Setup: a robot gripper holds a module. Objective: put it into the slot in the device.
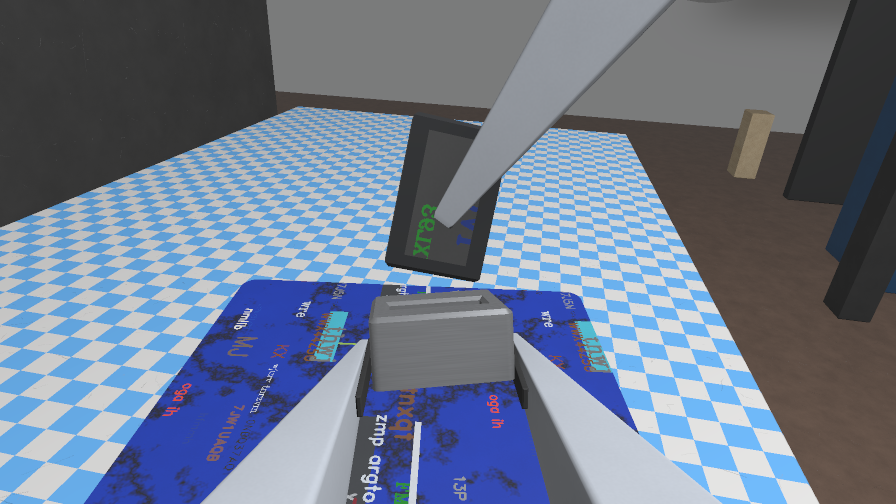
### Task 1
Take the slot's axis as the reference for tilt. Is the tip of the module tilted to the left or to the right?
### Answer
The tip is tilted to the left.
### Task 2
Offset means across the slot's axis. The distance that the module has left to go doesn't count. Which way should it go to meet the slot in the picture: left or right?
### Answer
Right
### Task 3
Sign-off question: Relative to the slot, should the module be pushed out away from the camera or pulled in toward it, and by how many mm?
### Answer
Out away from the camera, 4 mm
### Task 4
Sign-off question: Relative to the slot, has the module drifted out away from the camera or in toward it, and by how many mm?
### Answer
In toward the camera, 4 mm
